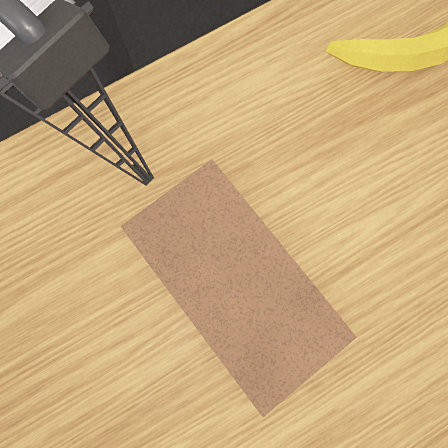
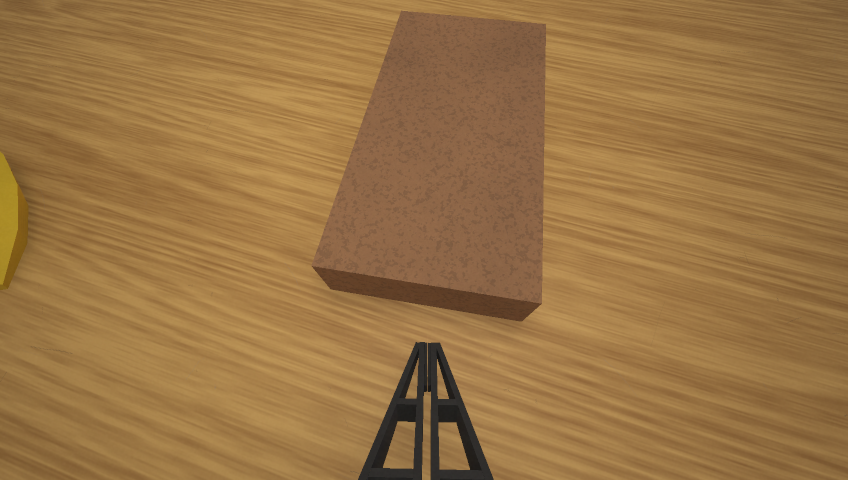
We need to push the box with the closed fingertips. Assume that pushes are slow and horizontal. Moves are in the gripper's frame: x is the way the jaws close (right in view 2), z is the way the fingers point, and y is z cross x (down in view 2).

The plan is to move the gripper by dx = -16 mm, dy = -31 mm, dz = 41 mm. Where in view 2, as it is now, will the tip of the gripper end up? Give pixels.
(396, 236)

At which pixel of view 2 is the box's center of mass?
(451, 140)

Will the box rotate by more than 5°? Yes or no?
Yes

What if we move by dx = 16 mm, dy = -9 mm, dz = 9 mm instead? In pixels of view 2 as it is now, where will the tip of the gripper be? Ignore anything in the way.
(464, 314)

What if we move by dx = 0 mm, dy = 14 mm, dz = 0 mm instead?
(427, 370)

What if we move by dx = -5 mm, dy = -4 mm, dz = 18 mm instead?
(416, 310)

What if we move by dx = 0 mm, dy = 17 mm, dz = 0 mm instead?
(427, 375)
